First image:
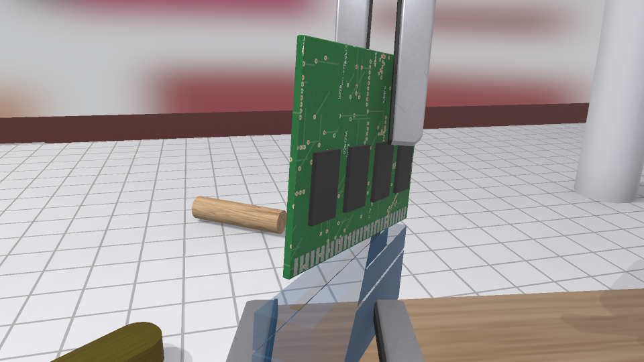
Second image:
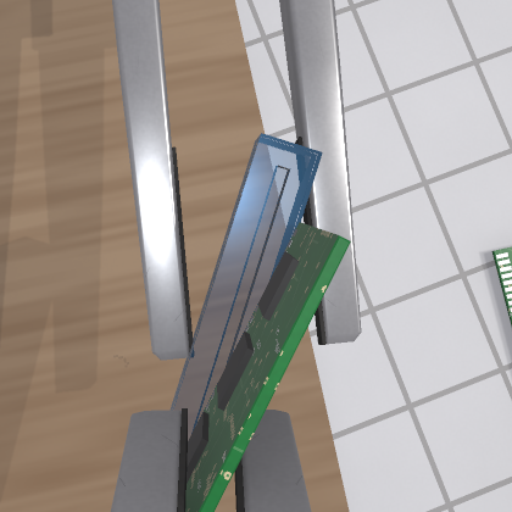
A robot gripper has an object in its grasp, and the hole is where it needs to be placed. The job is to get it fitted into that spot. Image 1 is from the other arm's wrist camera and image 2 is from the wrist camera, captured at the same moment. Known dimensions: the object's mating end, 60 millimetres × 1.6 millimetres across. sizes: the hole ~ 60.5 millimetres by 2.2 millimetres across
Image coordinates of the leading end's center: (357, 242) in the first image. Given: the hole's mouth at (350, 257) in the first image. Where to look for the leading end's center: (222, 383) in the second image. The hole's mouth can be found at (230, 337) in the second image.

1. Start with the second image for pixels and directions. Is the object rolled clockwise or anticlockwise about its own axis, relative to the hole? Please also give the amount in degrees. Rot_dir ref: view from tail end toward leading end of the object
clockwise, 9°
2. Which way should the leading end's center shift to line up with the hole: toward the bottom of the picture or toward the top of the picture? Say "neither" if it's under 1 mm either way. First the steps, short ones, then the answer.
Leading end at (222, 383), hole at (230, 337)
Gap along the axis ≈ 1.3 mm
Pushed straight in, it lands at (222, 381)
Its miss has a component of 44.4 px toward the bottom of the picture
Scale that way ≈ 5.92 px/mm
Offset = 44.4 / 5.92 = 7.5 mm
So: up
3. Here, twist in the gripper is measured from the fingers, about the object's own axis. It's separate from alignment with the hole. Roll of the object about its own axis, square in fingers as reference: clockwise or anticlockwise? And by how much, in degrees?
clockwise, 27°
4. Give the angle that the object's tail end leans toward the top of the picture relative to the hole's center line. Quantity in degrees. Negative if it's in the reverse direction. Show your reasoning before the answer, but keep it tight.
Leading end at (222, 383)
30 mm back along its center line: (224, 432)
If it were straight, that would be at (224, 432)
The difference has a component of 0.0 px toward the top of the picture
At about 7.56 px/mm, that's 0.0 / 7.56 = 0.0 mm
Its tail end leans asin(0.0 / 30) = 0° that way
So: 0
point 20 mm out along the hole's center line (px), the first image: (358, 173)
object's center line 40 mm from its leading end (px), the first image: (372, 78)
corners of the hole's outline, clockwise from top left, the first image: (289, 307), (380, 225), (388, 226), (300, 310)
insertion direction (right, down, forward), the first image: [-0.07, 0.98, 0.19]
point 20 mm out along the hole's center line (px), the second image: (233, 359)
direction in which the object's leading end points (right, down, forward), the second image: [0.00, 0.02, 1.00]
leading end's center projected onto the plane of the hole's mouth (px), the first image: (357, 247)
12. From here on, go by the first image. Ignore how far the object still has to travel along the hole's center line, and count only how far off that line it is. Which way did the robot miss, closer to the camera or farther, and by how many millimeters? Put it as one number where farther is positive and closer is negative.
+7.5 mm
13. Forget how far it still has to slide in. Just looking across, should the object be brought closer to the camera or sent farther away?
closer
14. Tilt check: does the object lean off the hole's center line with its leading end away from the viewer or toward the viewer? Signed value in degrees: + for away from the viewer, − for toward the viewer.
0
